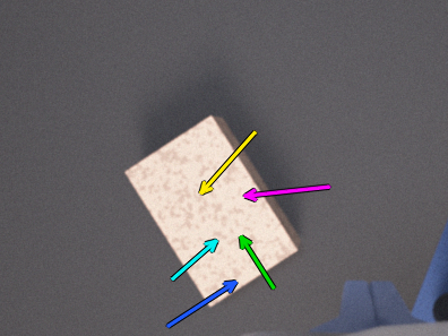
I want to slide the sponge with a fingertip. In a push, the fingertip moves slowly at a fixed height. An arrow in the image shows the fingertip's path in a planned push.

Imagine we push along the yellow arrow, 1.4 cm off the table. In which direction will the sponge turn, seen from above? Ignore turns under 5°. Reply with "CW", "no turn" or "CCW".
CCW
